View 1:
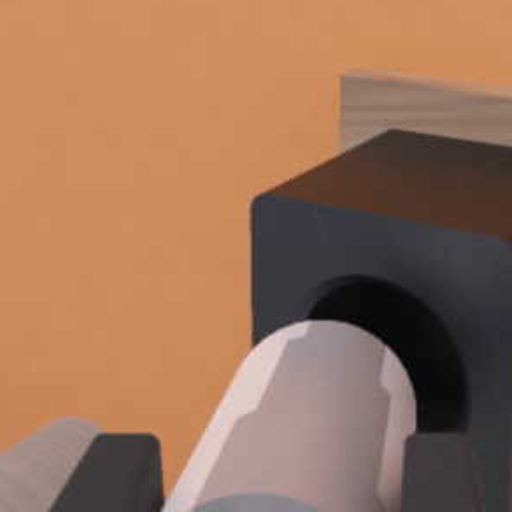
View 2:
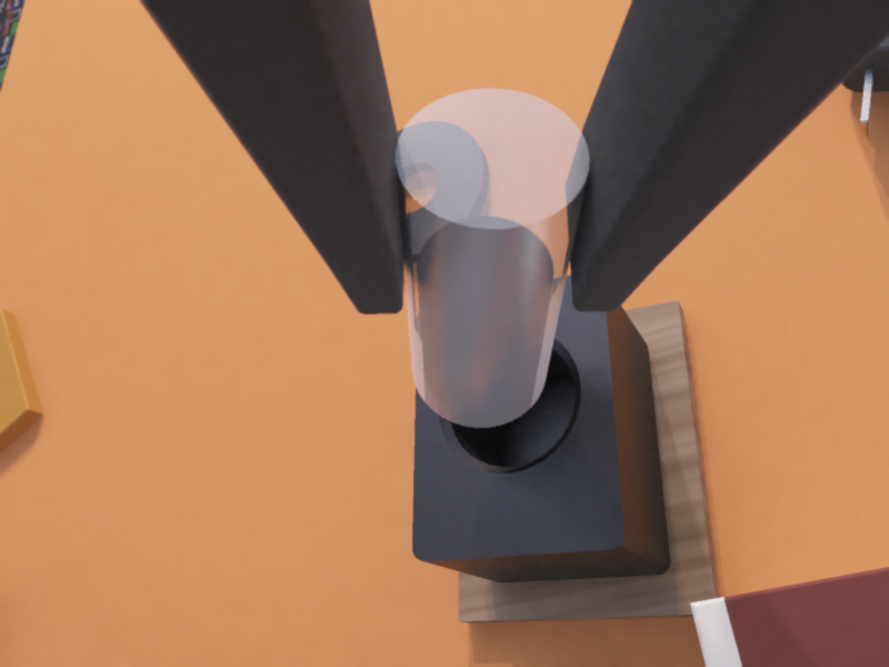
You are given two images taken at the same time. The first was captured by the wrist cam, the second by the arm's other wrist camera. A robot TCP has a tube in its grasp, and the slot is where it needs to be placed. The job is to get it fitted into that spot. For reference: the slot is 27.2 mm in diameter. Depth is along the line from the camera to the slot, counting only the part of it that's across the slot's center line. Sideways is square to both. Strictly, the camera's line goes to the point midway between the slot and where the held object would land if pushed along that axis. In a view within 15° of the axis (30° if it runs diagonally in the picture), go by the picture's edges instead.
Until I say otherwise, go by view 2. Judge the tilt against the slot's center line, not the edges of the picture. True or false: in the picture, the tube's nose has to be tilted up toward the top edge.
True
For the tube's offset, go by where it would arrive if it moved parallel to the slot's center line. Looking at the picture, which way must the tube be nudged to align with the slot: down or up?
Down
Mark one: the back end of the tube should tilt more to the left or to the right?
left
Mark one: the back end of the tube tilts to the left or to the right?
right
